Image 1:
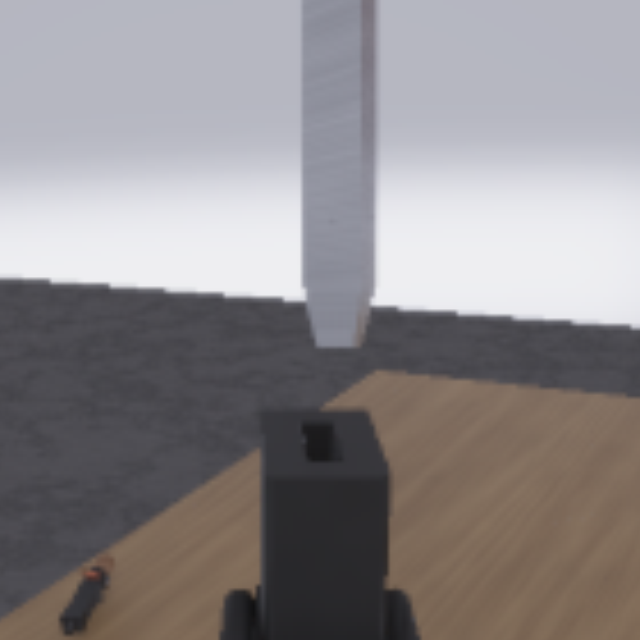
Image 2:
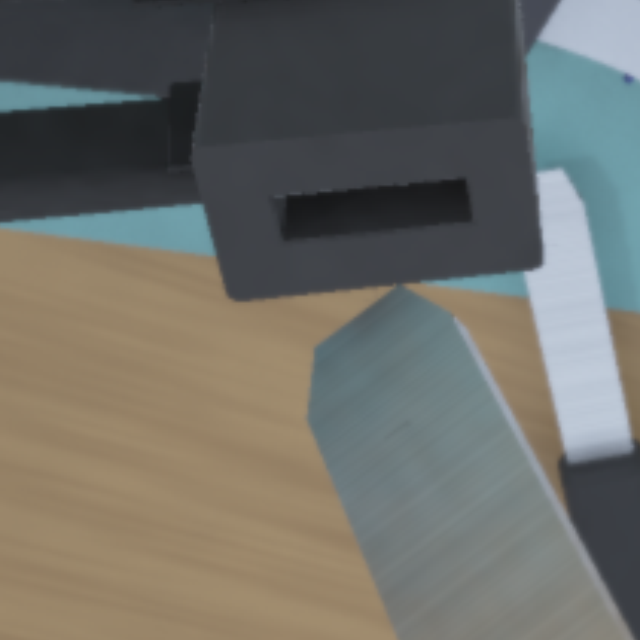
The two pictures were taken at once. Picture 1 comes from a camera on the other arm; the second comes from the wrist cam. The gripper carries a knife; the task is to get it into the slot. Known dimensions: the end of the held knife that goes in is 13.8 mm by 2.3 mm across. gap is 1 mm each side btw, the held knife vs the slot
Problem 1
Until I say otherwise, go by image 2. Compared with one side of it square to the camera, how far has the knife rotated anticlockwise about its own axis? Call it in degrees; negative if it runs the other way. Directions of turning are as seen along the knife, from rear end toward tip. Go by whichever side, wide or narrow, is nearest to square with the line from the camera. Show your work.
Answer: Across its tip, its midline runs from (319, 351) to (403, 288)
Square to the camera, that would run from (311, 340) to (410, 298)
So it's rolled about 17° anticlockwise
Answer: 17
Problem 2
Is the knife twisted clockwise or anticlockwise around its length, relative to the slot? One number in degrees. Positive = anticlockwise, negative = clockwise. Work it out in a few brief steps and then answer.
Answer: Across its tip, its midline runs from (319, 351) to (403, 288)
Matched to the slot, that would run from (308, 333) to (413, 306)
So it's rolled about 28° anticlockwise
Answer: 28
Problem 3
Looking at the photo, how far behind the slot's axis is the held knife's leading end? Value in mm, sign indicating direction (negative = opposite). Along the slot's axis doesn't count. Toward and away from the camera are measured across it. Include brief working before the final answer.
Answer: Image 2: tip at (361, 319), slot at (374, 211)
Image 1: tip at (338, 348), slot at (320, 440)
Let g be the gap along the axis, d the offset away from image 2's camera, and s the offset to the right in image 2
s ≈ -0.8 mm
In image 2 it looks 8.8 mm out along the axis: 0.54 g + 0.84 d = 8.8
In image 1 it looks 11.8 mm out along the axis: 0.94 g - 0.03 d + 0.33 s = 11.8
Solving: g = 12.9 mm, d = 2.2 mm
Answer: 2.2
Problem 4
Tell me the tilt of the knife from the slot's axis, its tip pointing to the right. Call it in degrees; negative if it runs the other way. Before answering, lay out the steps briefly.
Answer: Tip at (361, 319)
30 mm back along its center line: (468, 544)
If it were straight, that would be at (354, 568)
The difference has a component of 113.3 px to the right
At about 14.85 px/mm, that's 113.3 / 14.85 = 7.6 mm
Its rear end leans asin(7.6 / 30) = 15° that way, so its tip points to the left
Answer: -15
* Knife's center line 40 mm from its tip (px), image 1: (338, 27)
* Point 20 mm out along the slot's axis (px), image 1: (323, 292)
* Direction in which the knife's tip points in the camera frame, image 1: [0.01, 1.00, 0.09]
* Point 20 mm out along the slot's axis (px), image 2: (371, 349)
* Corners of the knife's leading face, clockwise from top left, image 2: (314, 347), (399, 283), (407, 292), (323, 355)
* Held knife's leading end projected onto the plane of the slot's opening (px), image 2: (363, 232)
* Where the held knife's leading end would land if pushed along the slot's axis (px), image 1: (336, 443)
